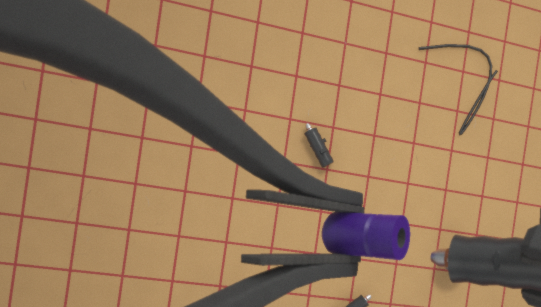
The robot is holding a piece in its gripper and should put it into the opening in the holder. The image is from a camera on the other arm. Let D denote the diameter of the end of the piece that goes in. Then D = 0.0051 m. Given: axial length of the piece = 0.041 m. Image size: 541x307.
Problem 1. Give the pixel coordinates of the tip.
[432, 257]

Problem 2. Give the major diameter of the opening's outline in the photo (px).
20 px

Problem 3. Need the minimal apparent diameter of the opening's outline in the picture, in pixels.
8 px

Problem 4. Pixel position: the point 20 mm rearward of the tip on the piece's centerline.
[506, 262]

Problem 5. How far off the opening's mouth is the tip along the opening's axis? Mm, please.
9.3 mm

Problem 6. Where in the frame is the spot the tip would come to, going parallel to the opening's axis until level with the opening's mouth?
[401, 254]

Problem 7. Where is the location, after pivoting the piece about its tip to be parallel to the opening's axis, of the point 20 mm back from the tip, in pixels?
[506, 264]

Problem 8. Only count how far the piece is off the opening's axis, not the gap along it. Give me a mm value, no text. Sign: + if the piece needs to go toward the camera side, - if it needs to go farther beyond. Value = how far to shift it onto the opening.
1.1
